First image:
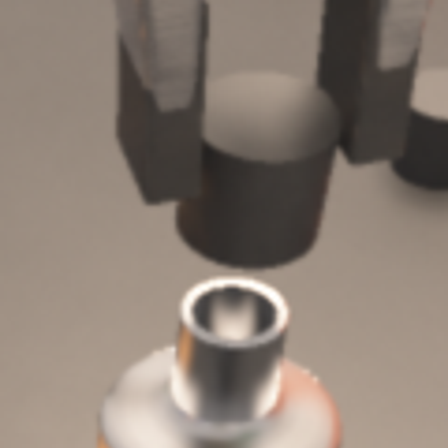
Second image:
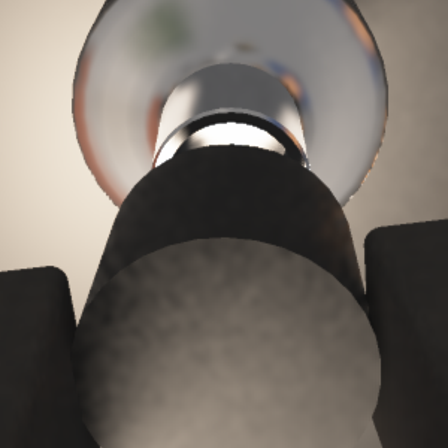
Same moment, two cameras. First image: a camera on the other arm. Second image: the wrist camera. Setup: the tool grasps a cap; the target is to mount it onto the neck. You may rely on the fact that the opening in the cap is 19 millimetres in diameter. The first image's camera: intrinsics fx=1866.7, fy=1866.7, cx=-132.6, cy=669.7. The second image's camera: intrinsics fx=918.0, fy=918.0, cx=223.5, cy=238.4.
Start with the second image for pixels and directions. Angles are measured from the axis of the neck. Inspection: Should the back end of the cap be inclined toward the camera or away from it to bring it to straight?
The back end should be inclined 2.6° away from the camera.
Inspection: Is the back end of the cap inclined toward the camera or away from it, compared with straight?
The back end is inclined 2.6° toward the camera.
